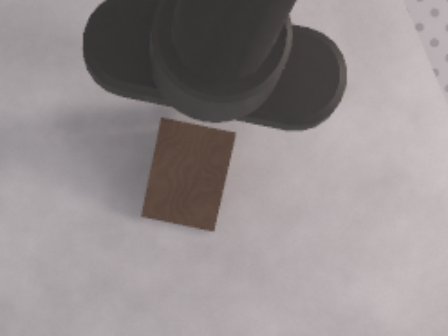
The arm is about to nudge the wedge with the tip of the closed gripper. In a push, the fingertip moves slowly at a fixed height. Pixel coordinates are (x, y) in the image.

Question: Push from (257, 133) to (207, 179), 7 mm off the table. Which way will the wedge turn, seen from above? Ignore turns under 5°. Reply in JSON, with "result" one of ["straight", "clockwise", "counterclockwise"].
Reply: {"result": "clockwise"}
